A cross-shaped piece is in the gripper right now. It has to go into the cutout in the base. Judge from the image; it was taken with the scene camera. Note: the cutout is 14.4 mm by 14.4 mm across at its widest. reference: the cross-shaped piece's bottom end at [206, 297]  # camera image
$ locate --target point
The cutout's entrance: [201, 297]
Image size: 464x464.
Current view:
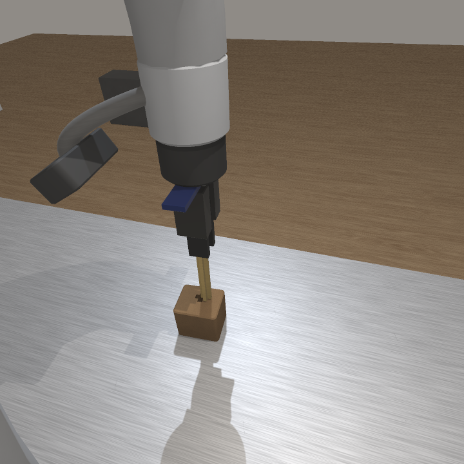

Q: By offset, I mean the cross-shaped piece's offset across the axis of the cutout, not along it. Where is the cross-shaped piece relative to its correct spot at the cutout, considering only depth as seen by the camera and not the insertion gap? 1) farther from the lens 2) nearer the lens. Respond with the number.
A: 2
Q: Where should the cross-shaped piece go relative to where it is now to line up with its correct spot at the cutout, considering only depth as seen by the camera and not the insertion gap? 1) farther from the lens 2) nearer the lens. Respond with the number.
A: 1
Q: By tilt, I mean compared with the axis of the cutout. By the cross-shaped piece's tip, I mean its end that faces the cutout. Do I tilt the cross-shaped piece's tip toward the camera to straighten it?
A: No.
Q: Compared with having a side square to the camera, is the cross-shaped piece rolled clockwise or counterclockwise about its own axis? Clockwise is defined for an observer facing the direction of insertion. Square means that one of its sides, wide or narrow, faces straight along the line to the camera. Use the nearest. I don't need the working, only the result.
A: Clockwise
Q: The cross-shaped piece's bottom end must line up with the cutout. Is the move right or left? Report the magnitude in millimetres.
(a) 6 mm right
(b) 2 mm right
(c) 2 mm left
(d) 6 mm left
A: d
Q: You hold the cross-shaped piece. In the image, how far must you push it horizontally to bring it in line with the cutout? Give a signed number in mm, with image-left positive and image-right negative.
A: +6 mm
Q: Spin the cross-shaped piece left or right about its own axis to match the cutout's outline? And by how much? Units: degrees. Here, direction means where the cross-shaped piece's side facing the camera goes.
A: Hard to tell from this view: somewhere between 6° left and 24° right. A closer look or another angle would help.
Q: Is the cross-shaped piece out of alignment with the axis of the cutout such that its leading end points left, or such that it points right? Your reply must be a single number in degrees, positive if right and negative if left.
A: -1
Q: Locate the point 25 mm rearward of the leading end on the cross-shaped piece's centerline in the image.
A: [204, 282]
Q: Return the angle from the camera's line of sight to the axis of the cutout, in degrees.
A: 39
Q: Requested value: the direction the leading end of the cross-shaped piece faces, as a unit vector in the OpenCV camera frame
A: [0.03, 0.79, 0.62]
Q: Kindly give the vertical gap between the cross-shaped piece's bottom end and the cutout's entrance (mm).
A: 2
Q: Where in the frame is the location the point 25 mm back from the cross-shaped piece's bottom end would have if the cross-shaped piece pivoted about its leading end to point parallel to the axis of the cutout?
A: [204, 283]
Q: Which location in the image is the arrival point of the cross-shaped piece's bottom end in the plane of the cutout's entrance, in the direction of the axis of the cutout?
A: [206, 298]
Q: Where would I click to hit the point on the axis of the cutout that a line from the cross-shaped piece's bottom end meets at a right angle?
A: [201, 296]
